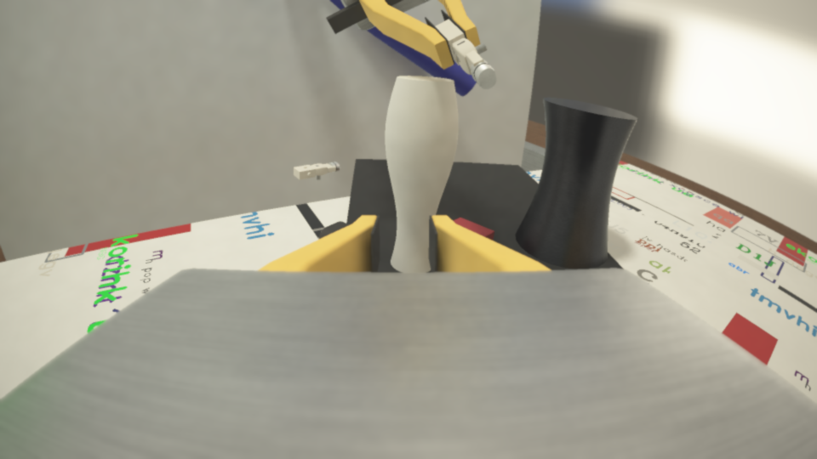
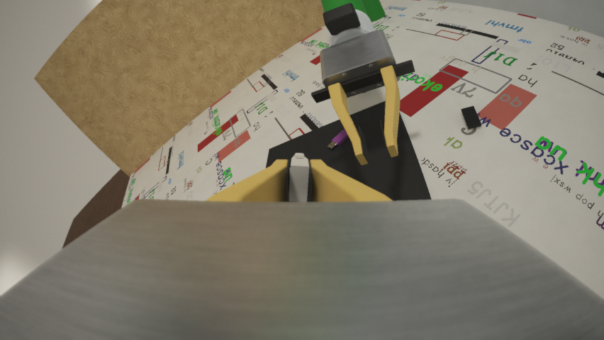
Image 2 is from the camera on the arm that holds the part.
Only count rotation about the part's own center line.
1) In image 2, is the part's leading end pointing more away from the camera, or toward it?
Away
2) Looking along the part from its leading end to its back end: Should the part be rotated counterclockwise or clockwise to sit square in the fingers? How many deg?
Clockwise, 3°
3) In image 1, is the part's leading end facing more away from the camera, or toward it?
Toward
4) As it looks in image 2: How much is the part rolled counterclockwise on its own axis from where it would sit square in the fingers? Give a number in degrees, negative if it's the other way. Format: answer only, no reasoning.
-3
